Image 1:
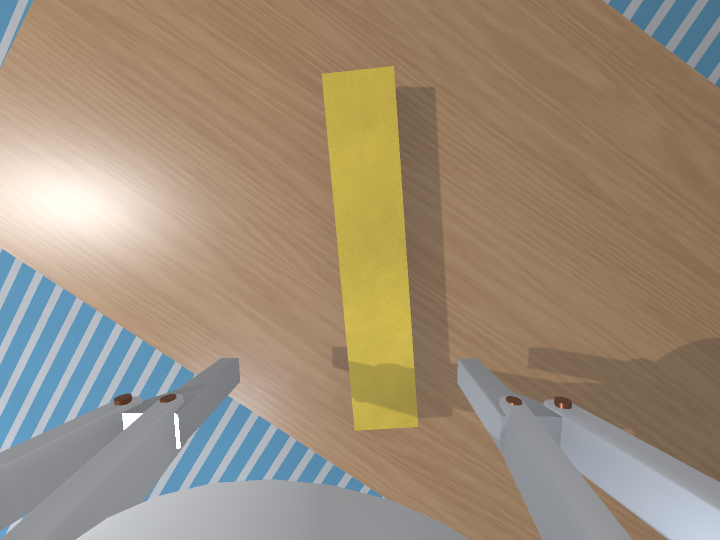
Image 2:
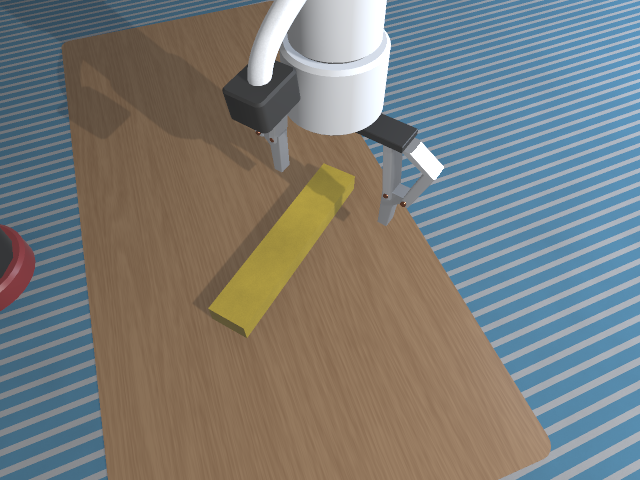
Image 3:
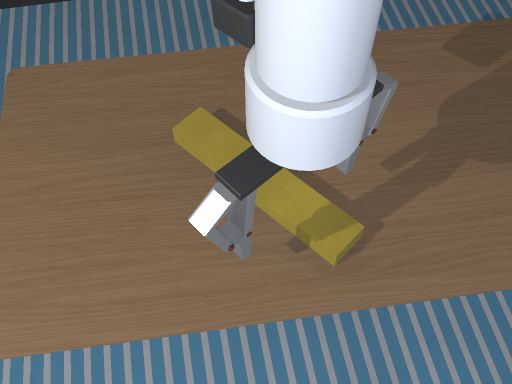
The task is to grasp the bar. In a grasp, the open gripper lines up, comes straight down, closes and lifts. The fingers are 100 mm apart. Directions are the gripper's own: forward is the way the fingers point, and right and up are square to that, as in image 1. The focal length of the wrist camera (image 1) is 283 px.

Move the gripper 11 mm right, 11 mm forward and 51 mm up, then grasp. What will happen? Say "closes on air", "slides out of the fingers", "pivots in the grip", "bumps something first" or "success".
closes on air

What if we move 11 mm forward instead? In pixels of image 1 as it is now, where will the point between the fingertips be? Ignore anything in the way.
(348, 360)

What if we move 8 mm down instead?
(347, 386)
